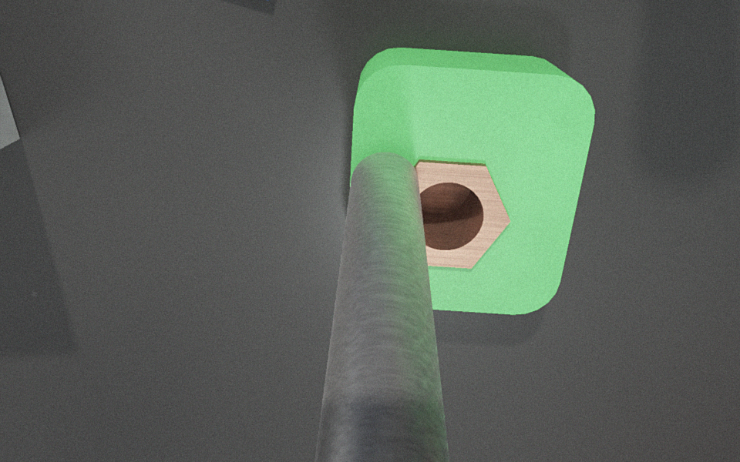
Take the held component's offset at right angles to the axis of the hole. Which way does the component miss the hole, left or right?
left
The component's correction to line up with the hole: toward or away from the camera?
Away
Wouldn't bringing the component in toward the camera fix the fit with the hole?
No
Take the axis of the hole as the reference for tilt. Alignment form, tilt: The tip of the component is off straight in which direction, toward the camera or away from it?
The tip is off straight by 3° toward the camera.
